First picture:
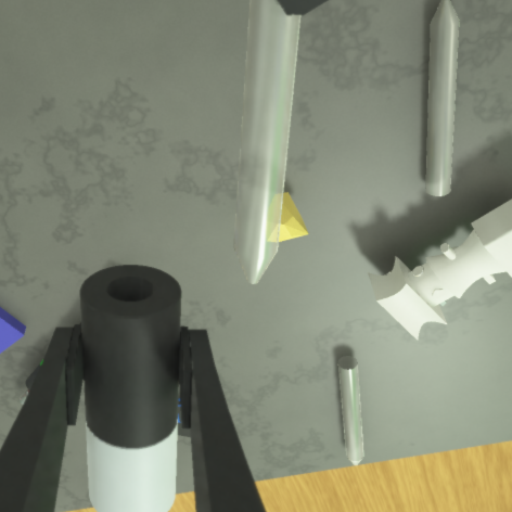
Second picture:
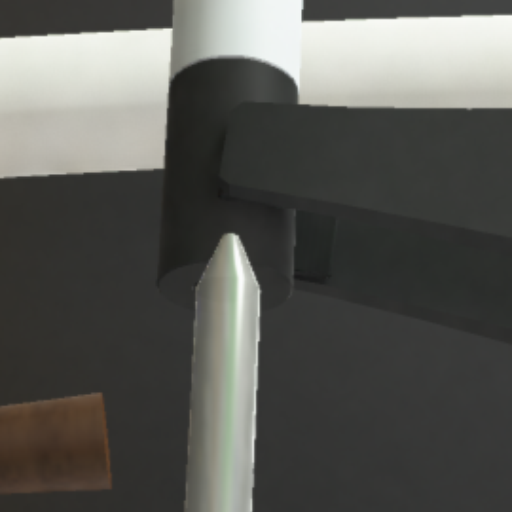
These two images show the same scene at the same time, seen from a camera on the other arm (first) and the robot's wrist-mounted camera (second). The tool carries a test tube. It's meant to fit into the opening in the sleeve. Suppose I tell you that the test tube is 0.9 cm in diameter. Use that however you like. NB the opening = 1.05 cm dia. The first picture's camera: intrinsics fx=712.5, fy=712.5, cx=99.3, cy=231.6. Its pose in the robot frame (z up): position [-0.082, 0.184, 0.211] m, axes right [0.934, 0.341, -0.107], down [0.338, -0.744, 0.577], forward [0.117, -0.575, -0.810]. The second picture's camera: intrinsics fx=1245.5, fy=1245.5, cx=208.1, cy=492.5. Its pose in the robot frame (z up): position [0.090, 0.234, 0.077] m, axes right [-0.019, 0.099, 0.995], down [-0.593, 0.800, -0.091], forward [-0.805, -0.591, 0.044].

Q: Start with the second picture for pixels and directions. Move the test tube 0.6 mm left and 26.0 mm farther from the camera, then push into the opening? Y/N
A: Yes. It's already straight, so go ahead.
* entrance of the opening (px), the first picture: (130,288)
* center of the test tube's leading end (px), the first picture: (252,281)
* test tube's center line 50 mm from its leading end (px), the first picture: (272,43)
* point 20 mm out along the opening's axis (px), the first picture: (129,205)
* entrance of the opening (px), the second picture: (224,289)
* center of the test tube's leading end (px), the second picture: (230,236)
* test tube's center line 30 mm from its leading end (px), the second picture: (221,439)
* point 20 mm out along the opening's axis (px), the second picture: (219,406)
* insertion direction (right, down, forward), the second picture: [0.05, -0.97, 0.24]
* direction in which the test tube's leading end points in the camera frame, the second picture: [0.05, -0.97, 0.24]
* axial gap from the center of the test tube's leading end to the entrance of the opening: 3.1 mm
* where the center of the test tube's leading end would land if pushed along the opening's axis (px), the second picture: (231,216)
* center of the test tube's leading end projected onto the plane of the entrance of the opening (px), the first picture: (251,293)
